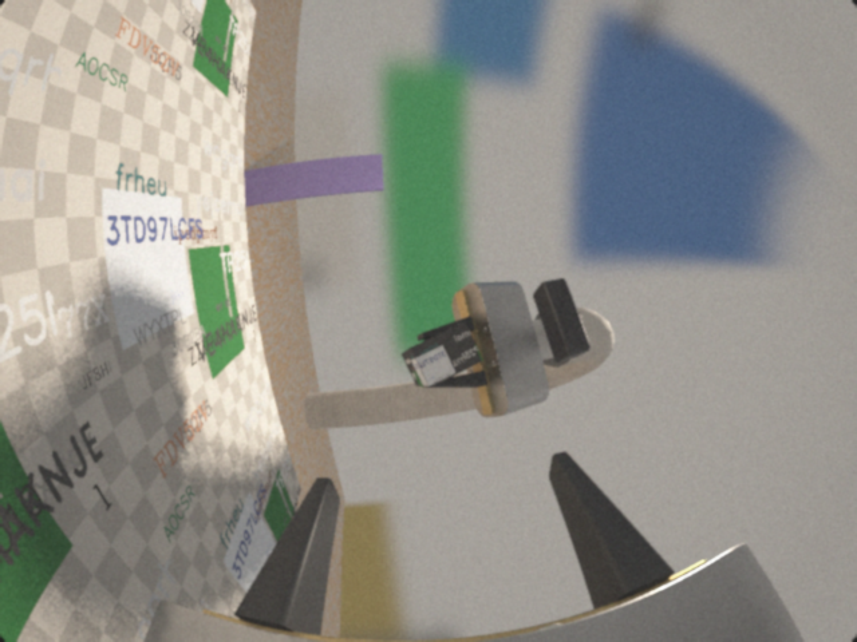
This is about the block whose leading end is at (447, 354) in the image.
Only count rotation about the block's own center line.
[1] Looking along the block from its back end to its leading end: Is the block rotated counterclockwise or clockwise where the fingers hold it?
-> Clockwise
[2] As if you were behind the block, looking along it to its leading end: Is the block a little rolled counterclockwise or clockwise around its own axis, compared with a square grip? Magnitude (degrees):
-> Clockwise, 14°
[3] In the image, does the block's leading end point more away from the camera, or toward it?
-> Toward
